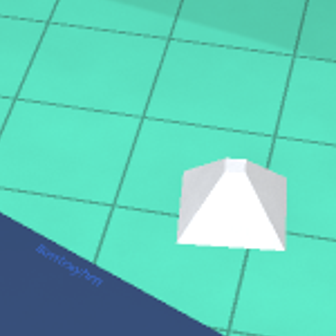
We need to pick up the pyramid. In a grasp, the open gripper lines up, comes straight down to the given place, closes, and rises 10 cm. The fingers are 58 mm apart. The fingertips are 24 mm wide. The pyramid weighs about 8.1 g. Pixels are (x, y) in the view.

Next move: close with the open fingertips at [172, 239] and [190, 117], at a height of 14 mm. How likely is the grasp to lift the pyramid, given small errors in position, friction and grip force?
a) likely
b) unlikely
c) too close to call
c
